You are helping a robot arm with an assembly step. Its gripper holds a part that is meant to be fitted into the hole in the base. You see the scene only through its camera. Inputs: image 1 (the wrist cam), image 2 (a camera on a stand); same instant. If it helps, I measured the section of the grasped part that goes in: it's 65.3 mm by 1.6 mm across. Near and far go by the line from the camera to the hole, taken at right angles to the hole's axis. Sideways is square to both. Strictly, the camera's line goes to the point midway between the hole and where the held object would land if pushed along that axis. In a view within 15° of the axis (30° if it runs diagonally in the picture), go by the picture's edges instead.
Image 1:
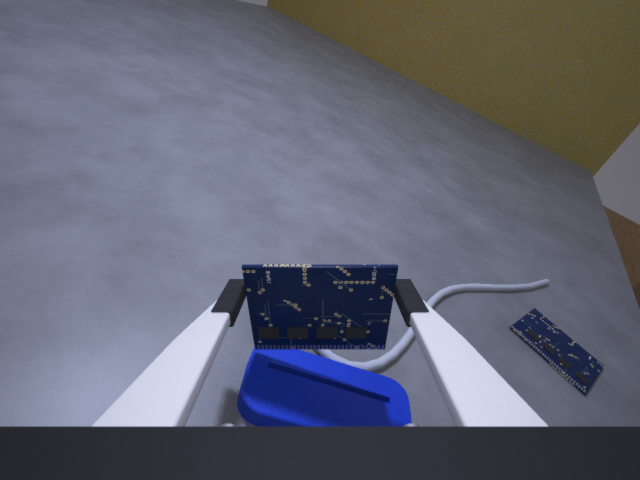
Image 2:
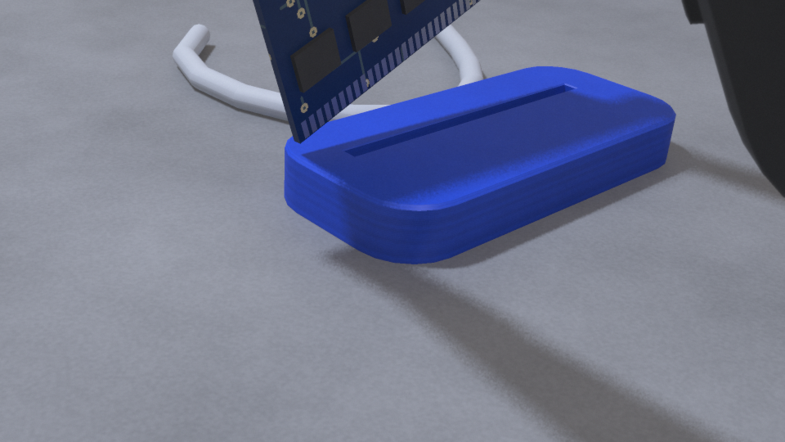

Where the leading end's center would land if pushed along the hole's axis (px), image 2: (407, 116)
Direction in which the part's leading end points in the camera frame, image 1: [0.00, 0.80, 0.60]
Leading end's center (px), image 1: (320, 348)
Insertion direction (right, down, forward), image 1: [-0.34, 0.76, 0.55]
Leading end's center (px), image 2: (411, 52)
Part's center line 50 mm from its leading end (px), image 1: (320, 274)
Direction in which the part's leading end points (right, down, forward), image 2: [0.16, 0.71, 0.68]
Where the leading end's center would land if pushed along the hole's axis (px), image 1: (311, 364)
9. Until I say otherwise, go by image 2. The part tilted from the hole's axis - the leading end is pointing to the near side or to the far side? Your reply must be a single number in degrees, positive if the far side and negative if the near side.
17
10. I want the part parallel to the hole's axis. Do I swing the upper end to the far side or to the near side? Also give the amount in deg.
Far side, 17 deg
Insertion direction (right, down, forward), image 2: [-0.06, 0.88, 0.47]
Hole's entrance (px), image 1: (330, 382)
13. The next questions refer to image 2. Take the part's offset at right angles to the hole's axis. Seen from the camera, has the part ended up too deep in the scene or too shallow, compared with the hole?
Too shallow
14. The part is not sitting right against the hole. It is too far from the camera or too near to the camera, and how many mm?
Too near to the camera, by 3.5 mm.
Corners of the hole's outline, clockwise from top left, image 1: (269, 361), (390, 397), (390, 403), (267, 366)
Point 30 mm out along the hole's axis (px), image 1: (353, 347)
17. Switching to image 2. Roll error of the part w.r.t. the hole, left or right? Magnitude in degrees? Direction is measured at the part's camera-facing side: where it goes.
Right, 5 deg
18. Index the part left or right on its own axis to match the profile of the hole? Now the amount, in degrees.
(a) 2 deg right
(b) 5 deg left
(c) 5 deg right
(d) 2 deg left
b
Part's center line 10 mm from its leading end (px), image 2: (404, 8)
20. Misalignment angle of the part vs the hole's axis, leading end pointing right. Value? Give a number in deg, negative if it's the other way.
11
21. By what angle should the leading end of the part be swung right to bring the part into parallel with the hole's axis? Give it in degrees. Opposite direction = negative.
-11
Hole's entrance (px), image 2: (471, 115)
